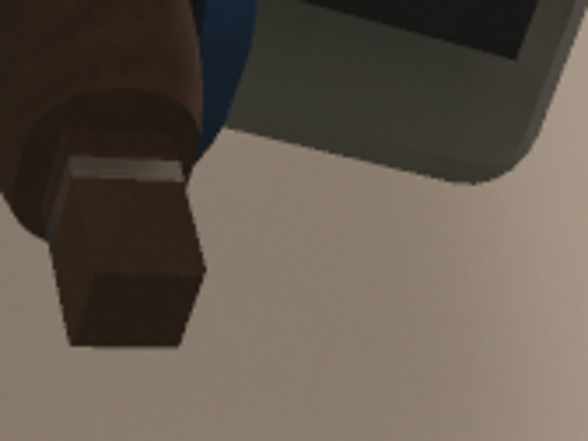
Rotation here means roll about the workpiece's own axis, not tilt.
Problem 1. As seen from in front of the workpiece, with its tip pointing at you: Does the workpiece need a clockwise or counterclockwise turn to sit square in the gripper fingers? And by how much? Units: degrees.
10° clockwise
